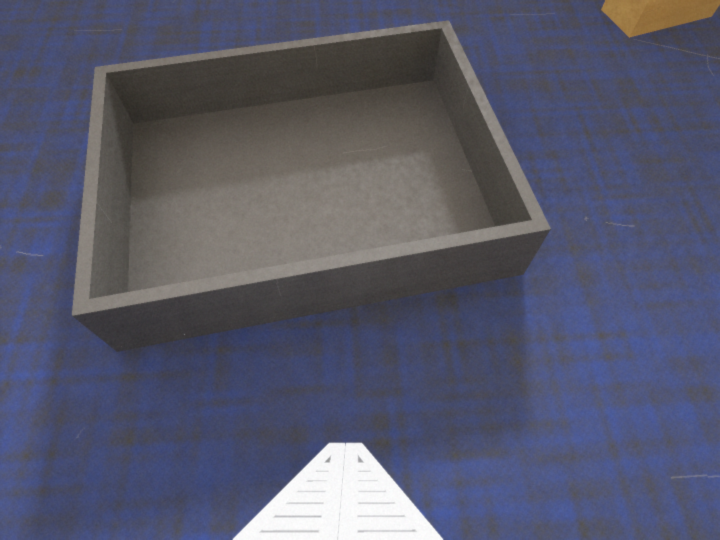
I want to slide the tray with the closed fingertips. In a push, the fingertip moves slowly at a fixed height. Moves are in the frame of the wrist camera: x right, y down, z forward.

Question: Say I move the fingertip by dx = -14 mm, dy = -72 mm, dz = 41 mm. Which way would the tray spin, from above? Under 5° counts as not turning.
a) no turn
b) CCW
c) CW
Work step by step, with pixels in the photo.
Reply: The push goes from [345, 459] to [307, 197].
In the photo, it goes mostly up.
The center of mass is at [303, 176].
The push's line passes through the center of mass.
Pushing up, through the center of mass, slides it with almost no turn.
Answer: a

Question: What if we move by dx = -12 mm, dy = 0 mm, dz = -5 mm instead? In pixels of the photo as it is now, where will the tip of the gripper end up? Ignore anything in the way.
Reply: [296, 467]

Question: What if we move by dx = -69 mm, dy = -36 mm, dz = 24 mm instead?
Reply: [117, 309]

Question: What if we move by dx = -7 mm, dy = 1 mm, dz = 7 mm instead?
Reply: [318, 452]

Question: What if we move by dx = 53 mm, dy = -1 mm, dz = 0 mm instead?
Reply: [554, 453]
